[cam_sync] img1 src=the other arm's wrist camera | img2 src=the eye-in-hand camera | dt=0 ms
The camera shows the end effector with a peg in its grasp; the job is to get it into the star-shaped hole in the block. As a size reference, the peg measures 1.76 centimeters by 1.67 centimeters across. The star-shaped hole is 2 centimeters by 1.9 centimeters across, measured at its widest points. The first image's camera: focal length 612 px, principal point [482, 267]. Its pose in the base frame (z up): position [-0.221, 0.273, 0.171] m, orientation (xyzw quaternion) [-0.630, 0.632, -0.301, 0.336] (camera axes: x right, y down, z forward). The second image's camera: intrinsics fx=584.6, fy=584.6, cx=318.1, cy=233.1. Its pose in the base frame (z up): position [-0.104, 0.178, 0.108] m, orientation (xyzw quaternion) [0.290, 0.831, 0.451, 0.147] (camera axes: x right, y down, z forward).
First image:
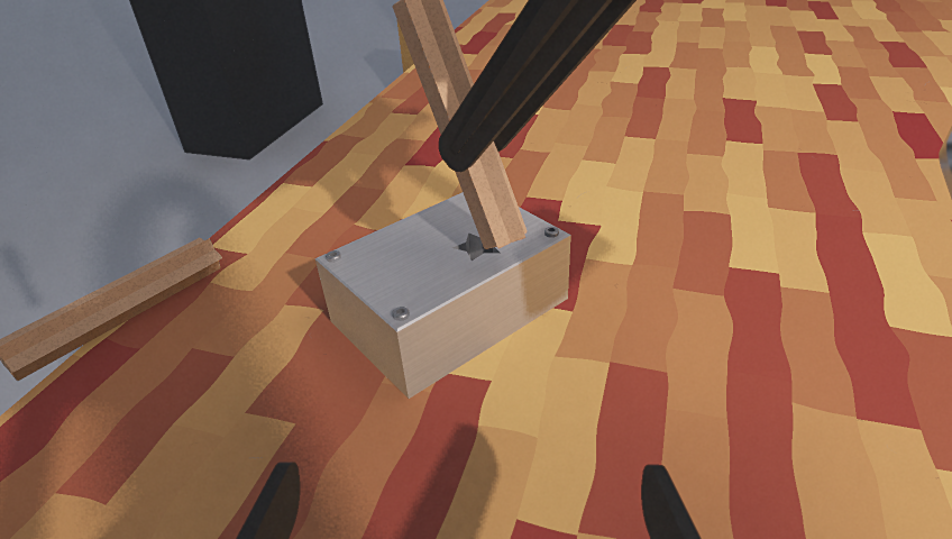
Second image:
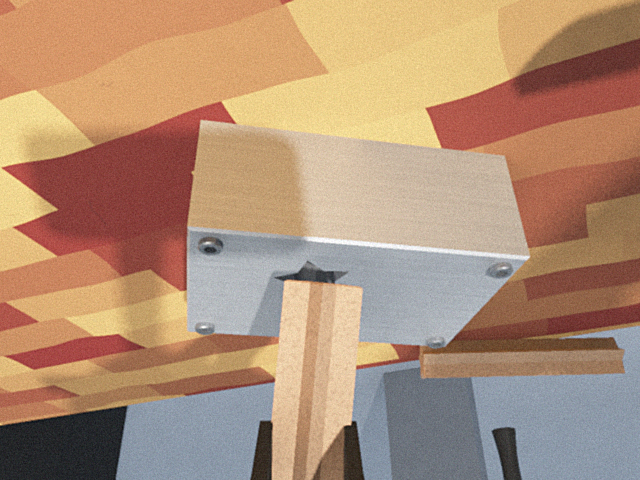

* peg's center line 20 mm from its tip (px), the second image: [316, 371]
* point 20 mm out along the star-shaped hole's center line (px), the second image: [314, 352]
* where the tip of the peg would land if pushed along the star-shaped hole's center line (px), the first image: [508, 263]
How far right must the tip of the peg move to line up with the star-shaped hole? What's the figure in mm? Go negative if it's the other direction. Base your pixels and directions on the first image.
-11
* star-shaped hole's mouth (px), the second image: [313, 280]
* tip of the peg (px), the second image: [324, 283]
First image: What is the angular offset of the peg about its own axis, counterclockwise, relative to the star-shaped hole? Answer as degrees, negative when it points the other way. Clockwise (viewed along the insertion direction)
-6
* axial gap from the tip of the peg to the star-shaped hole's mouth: 10 mm
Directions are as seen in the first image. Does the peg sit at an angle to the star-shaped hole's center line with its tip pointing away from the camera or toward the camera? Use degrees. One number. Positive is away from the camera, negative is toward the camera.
-24
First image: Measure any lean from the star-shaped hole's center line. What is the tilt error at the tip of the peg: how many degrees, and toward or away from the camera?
24° toward the camera
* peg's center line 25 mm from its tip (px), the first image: [484, 177]
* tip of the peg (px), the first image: [507, 241]
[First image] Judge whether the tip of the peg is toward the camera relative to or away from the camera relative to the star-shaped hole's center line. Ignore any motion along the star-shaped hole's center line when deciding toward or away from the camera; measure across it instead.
toward
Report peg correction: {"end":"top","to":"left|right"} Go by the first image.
{"end":"top","to":"right"}
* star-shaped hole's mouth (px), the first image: [478, 245]
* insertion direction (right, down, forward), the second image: [-0.02, -0.84, 0.55]
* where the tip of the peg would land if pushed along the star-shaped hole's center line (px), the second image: [323, 246]
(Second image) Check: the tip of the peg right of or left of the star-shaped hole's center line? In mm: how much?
3 mm right
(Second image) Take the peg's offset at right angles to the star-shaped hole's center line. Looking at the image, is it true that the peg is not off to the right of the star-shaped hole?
No
